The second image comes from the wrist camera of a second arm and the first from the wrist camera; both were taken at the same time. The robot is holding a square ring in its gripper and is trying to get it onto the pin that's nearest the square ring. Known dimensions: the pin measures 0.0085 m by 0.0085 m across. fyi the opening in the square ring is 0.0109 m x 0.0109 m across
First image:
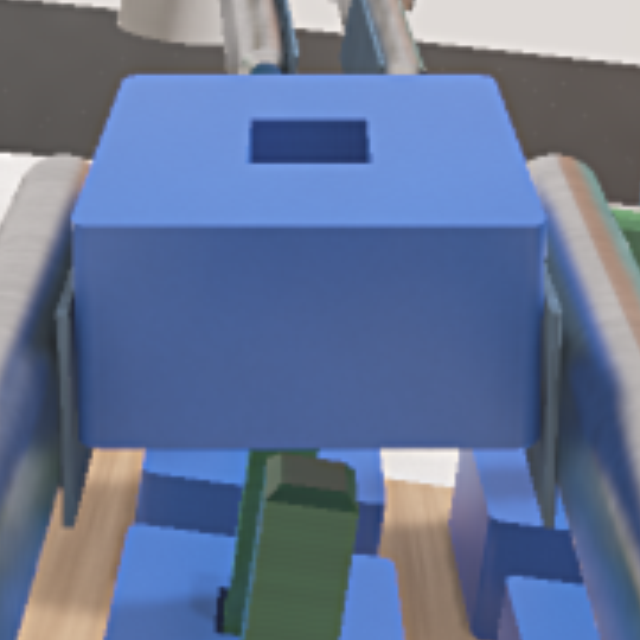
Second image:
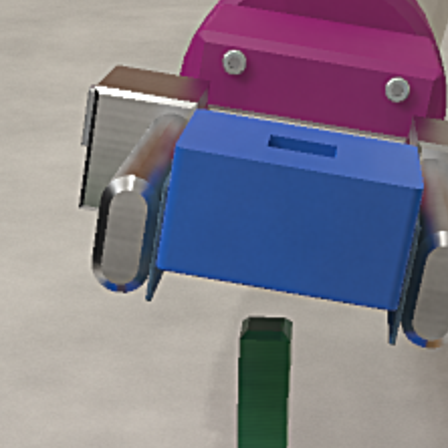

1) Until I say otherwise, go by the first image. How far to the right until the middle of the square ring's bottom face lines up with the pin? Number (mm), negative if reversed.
+2.3
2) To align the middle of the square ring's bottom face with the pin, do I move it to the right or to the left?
Right
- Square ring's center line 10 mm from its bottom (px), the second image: (292, 202)
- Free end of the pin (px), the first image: (313, 472)
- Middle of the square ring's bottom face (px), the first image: (308, 337)
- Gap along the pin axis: 11.7 mm
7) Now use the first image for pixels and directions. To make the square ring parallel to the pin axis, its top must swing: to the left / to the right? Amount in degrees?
8° right
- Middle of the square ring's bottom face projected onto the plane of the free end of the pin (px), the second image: (278, 328)
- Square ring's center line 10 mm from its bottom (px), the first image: (308, 236)
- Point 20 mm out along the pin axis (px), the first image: (345, 260)
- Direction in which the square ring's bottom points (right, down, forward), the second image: [-0.15, 0.91, 0.38]
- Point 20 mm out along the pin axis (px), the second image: (269, 209)
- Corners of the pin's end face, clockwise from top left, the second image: (249, 316), (285, 317), (283, 331), (247, 329)
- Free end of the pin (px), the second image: (266, 323)
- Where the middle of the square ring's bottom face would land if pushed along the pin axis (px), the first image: (290, 459)
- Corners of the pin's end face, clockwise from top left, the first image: (281, 453), (344, 461), (346, 492), (280, 482)
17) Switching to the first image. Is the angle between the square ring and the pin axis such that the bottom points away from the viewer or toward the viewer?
Away
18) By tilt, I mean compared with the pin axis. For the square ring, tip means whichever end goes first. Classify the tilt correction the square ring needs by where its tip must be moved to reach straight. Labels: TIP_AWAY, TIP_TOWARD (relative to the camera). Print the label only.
TIP_TOWARD
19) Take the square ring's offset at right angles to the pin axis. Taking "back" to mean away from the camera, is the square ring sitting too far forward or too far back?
too far back
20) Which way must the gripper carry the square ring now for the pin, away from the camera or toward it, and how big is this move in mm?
Toward the camera, 1.7 mm.
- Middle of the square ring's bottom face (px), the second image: (280, 262)
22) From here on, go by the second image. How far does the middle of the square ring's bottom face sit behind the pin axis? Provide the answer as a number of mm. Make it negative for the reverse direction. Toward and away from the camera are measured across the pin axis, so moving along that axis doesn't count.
-1.9
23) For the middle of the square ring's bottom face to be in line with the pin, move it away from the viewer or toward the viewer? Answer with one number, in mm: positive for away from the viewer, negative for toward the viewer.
+1.9
